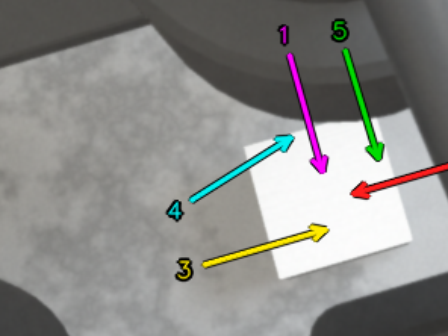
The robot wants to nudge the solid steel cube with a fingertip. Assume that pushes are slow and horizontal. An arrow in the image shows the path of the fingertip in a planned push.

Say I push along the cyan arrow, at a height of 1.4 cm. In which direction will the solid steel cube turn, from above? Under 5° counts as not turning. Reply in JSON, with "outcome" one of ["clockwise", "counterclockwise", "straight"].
{"outcome": "clockwise"}
